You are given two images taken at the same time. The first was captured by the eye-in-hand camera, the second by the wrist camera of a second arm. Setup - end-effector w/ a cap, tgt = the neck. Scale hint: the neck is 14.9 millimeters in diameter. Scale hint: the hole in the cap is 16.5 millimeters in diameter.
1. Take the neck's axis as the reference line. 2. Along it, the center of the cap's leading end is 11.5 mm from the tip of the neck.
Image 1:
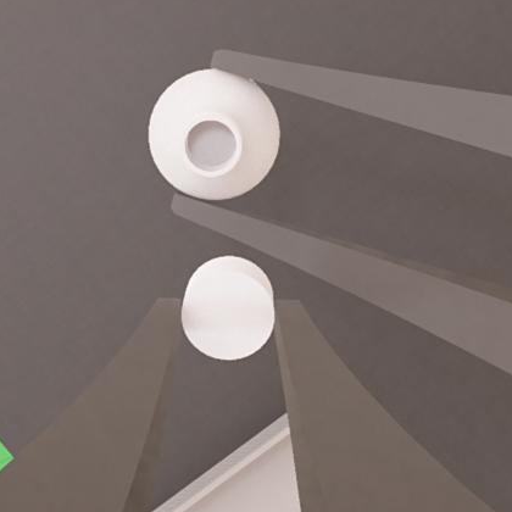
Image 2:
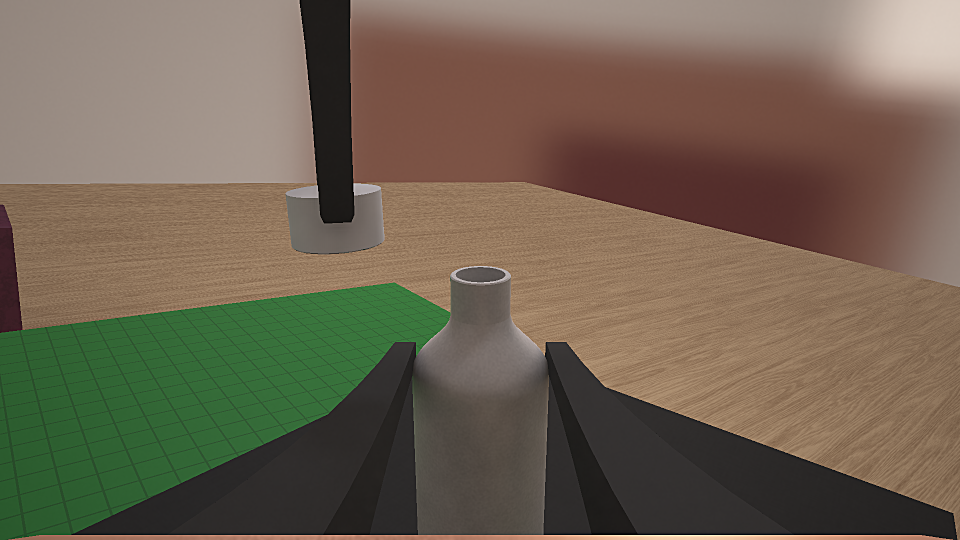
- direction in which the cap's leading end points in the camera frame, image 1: [0.03, -0.20, 0.98]
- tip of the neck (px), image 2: (480, 274)
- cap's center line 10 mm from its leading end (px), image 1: (228, 313)
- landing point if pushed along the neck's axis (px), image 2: (342, 293)
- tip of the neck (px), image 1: (210, 145)

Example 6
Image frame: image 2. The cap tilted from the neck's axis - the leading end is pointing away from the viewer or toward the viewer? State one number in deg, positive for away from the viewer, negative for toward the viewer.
-1

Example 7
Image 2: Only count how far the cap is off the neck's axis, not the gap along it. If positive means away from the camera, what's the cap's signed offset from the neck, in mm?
-10.1 mm
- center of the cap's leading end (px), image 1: (229, 298)
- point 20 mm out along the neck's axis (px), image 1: (207, 156)
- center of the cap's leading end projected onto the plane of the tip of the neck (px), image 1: (230, 283)
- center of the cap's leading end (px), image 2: (338, 243)

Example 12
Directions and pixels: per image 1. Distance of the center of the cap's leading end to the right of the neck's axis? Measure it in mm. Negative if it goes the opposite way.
4.6

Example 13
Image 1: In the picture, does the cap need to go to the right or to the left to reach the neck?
It needs to go to the left.

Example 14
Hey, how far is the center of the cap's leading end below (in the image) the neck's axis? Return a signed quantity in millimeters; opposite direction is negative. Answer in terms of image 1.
33.4

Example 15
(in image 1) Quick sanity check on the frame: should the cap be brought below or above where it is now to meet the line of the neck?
Above
